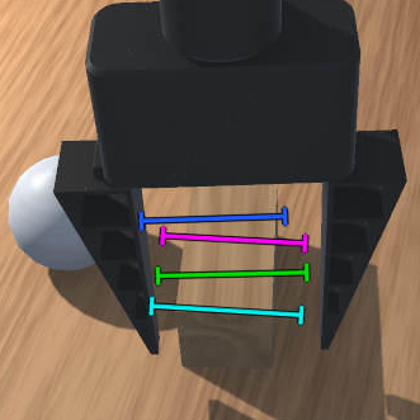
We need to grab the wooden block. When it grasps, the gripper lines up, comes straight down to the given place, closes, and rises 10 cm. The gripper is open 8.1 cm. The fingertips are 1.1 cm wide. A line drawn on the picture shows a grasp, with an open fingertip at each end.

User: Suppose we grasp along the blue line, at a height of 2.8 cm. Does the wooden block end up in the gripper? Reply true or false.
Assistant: true
